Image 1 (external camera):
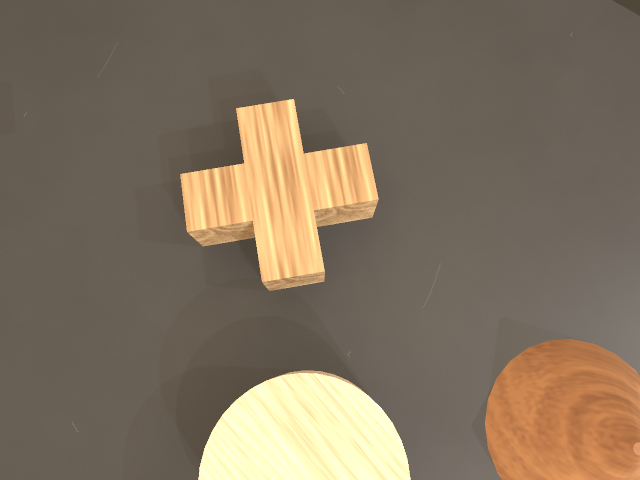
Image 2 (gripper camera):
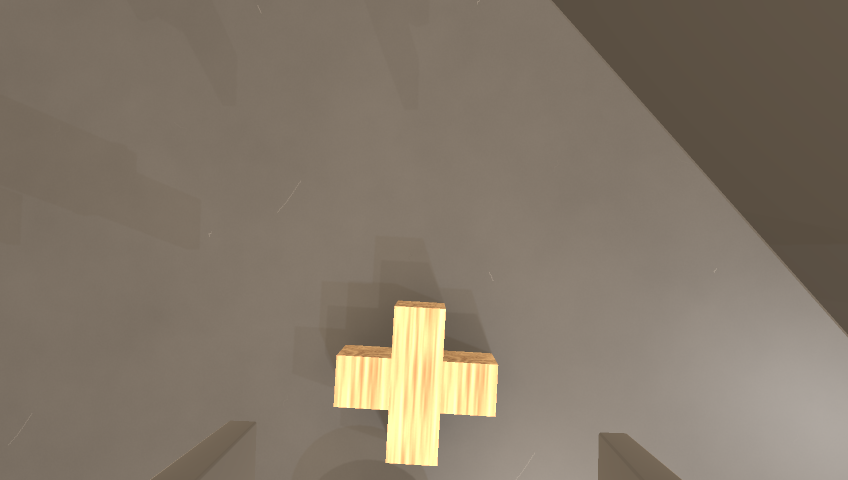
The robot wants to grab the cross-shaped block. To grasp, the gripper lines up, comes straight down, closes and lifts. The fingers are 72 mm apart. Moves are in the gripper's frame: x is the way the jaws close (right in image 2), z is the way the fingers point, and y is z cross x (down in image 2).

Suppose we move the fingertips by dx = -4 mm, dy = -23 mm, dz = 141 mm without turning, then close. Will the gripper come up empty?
No
